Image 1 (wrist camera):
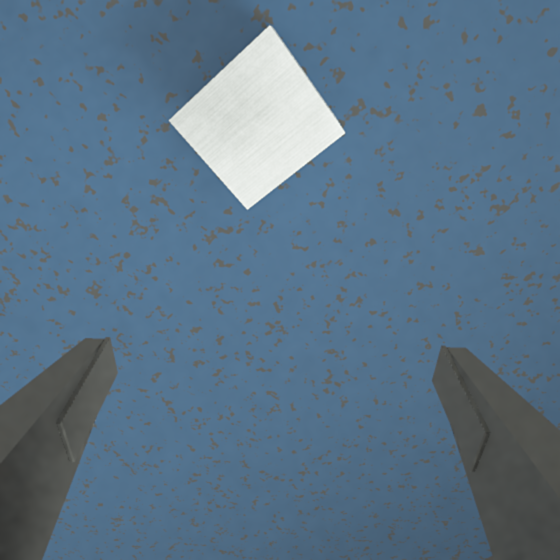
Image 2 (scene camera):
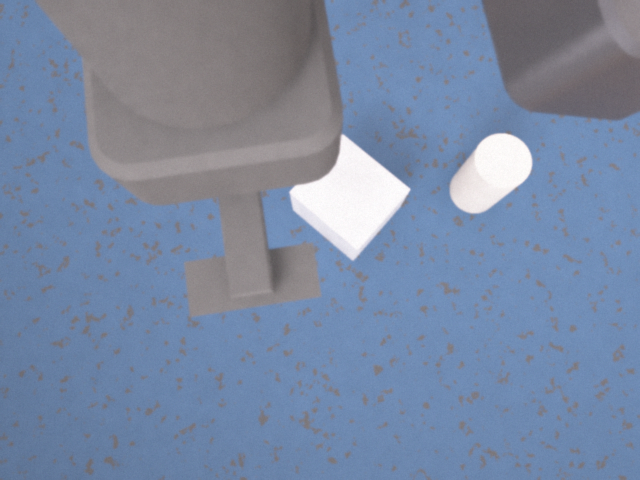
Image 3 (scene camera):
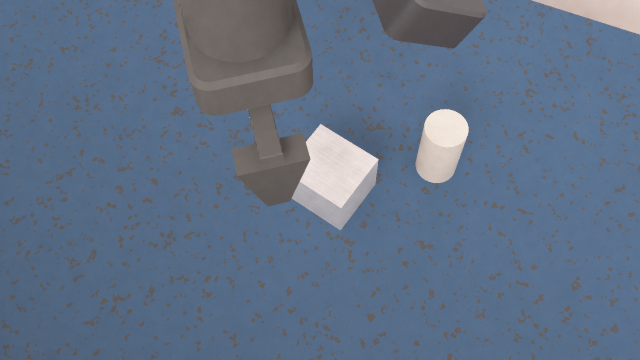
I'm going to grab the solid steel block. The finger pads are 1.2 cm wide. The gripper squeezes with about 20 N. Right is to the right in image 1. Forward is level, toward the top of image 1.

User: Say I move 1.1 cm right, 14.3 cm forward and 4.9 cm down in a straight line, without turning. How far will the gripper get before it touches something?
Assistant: All the way
